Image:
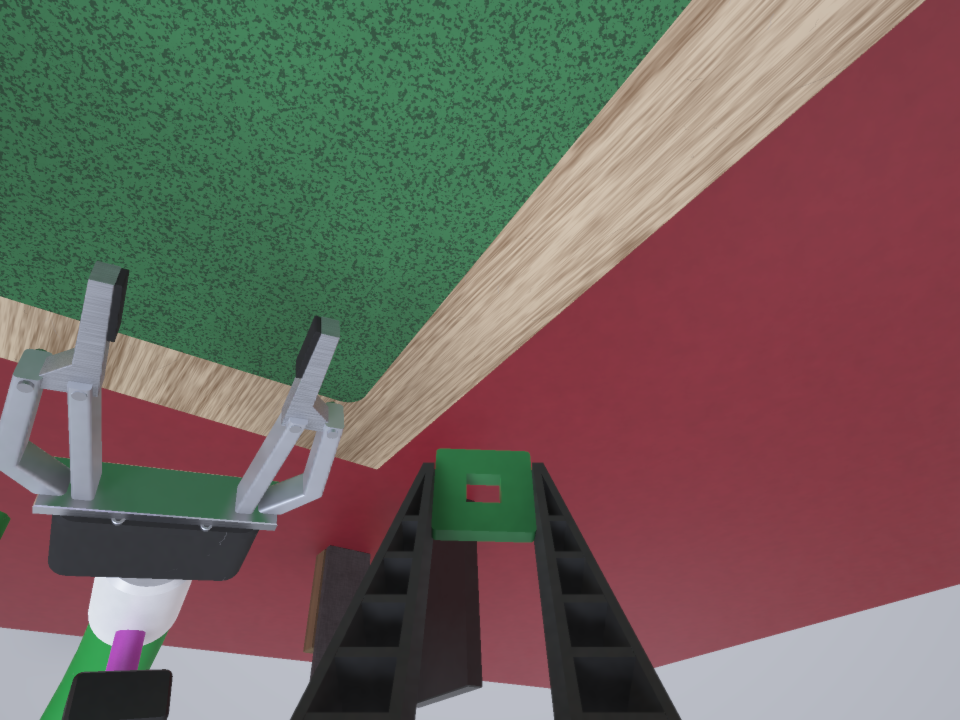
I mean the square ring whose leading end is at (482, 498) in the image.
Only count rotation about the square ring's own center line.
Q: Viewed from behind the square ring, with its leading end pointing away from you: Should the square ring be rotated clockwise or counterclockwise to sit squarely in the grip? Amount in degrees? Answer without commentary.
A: 0°
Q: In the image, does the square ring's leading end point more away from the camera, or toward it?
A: away
